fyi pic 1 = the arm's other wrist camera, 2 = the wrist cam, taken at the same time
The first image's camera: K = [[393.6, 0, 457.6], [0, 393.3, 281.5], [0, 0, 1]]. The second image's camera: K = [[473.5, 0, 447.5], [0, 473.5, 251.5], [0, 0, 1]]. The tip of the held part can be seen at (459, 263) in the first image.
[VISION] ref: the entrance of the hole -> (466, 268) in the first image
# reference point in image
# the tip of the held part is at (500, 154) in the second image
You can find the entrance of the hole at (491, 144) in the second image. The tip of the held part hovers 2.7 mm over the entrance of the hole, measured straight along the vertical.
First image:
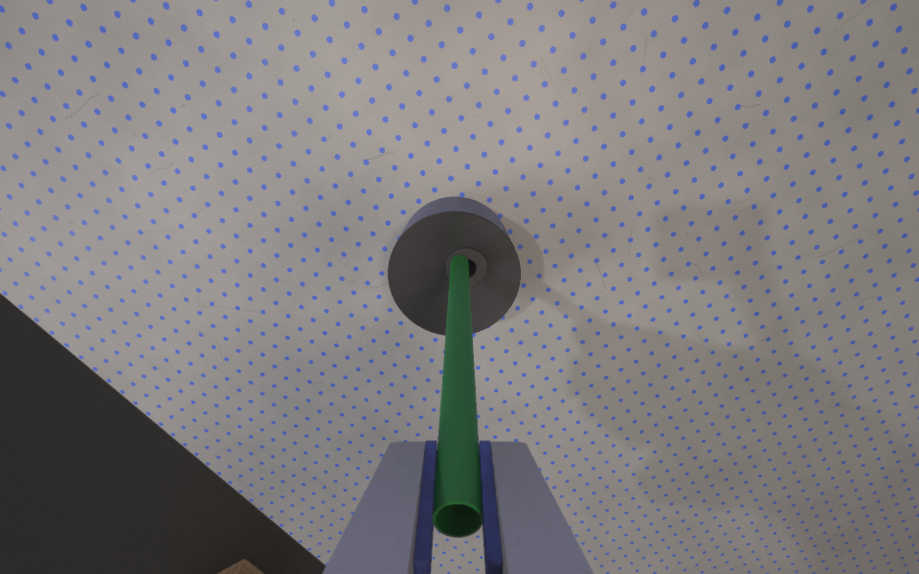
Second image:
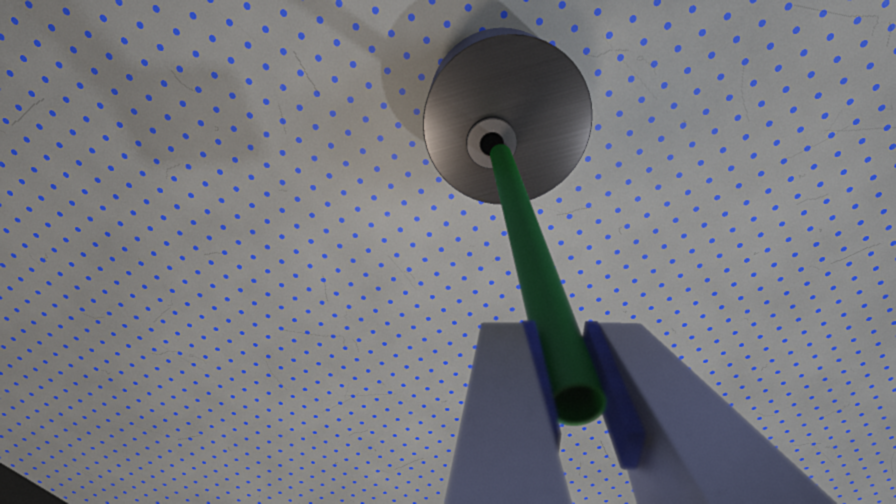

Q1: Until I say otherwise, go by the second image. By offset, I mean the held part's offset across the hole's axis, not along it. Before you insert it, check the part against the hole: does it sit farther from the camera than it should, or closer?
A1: Farther
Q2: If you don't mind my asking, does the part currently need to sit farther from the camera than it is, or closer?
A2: closer
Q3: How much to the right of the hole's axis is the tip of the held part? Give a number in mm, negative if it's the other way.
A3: 2.4
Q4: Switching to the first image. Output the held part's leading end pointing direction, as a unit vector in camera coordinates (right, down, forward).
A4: [0.01, -0.37, 0.93]
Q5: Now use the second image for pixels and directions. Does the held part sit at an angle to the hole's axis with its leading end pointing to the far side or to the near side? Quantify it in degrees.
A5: far side, 1 degree
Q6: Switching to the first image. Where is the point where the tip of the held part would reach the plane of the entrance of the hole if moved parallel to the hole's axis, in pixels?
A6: (459, 261)
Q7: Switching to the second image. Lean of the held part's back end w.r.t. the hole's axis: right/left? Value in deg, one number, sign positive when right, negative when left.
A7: 1
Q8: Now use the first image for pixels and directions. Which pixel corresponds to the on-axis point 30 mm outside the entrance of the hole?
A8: (467, 290)
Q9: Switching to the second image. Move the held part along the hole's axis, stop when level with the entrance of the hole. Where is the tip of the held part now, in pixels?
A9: (500, 153)
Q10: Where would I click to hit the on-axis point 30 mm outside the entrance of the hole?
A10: (497, 167)
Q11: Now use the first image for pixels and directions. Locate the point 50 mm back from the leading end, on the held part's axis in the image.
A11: (459, 306)
